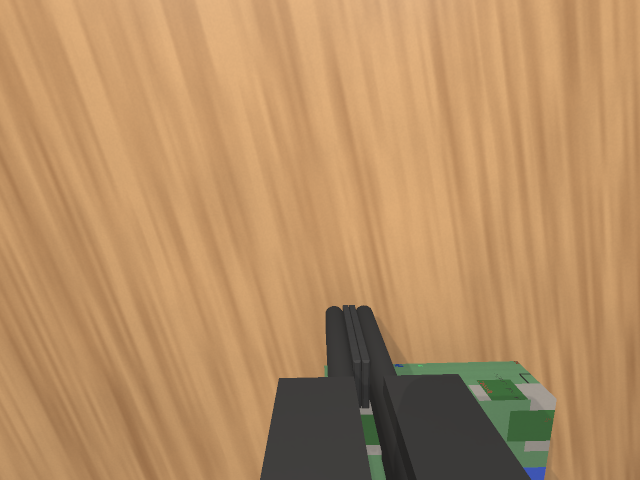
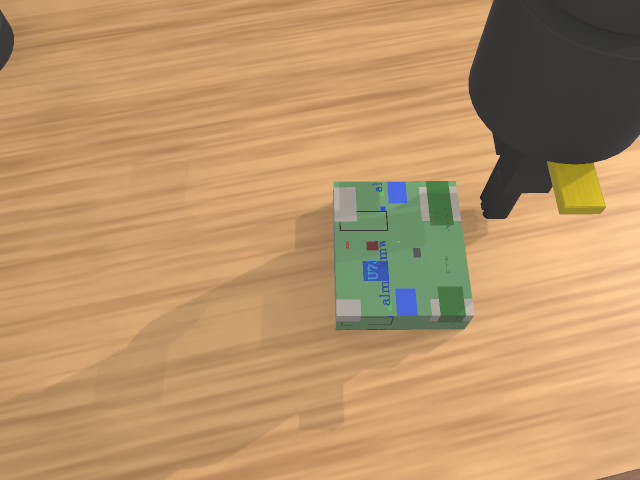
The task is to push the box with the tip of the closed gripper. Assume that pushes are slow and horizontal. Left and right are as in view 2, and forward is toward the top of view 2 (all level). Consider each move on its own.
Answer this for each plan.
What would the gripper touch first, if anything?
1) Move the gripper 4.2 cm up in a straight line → Nothing
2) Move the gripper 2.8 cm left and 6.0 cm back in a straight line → The box
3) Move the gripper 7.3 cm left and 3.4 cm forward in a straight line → The box
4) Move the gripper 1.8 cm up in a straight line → Nothing
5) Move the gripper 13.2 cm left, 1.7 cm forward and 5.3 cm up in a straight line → The box
